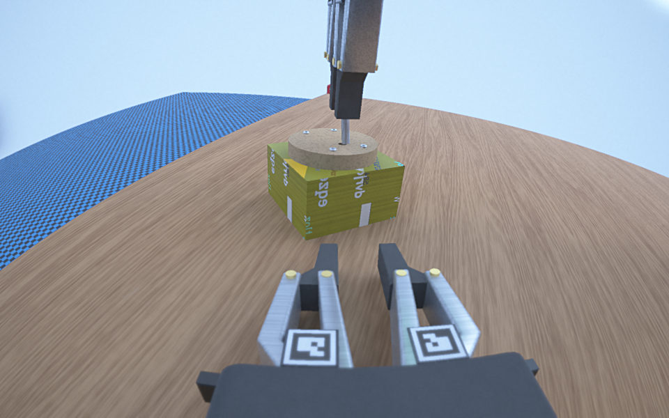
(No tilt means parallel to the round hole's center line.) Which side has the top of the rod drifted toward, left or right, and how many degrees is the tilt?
Left, 6.0°
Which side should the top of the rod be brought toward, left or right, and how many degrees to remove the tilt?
Right, 6.0°
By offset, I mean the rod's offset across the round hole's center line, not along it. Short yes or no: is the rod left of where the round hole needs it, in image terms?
No
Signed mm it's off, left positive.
-2.2 mm
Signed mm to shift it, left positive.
2.2 mm
